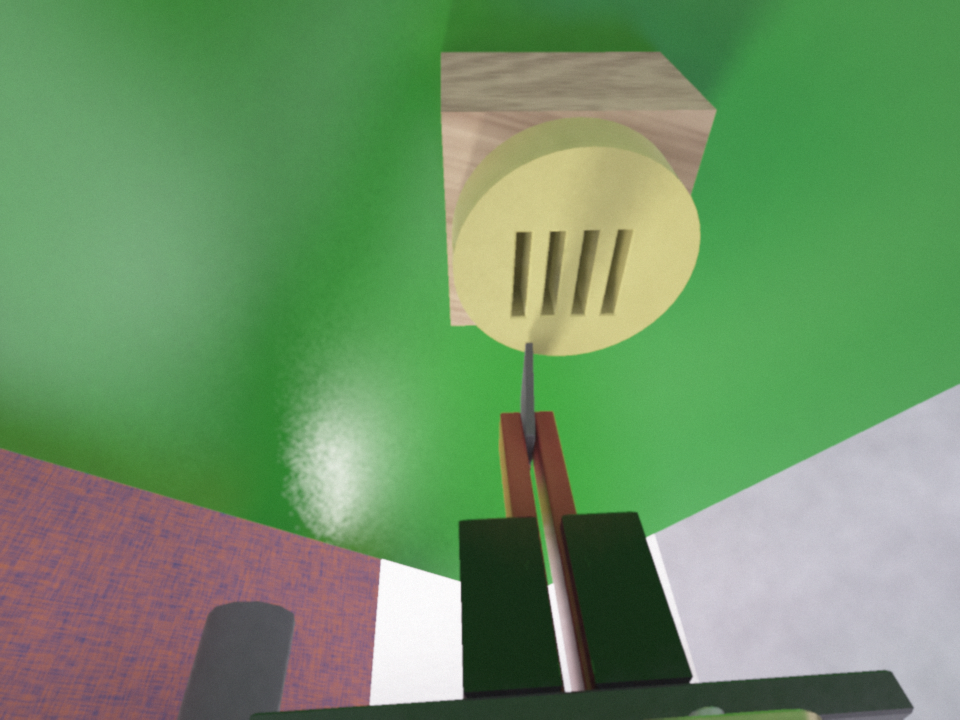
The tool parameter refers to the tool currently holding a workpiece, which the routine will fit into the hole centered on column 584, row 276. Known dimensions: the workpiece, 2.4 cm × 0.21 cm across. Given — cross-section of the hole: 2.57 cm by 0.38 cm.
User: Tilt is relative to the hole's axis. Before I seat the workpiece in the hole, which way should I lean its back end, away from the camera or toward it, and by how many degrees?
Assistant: Away from the camera, by 1.7 degrees.
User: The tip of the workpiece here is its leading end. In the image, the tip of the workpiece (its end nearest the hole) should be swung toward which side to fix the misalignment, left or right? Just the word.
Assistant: left
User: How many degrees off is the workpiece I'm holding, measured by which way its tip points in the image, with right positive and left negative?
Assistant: 5.9°
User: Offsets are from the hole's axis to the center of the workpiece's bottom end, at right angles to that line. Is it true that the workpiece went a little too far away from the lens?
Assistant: Yes
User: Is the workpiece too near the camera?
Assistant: No
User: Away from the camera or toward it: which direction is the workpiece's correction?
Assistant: Toward the camera.
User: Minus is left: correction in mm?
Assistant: 21 mm
